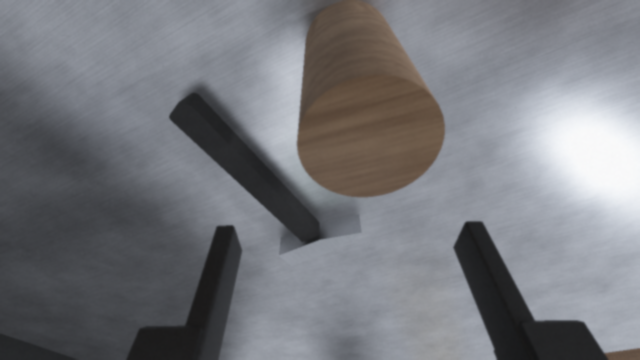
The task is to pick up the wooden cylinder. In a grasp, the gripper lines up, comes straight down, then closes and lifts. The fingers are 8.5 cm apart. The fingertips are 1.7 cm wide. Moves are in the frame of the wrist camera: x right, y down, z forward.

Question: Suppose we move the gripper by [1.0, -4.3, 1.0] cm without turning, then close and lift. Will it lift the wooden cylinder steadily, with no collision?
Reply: Yes.

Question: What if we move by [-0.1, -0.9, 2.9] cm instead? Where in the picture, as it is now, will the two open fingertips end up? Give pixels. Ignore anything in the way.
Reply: [252, 207] and [427, 204]
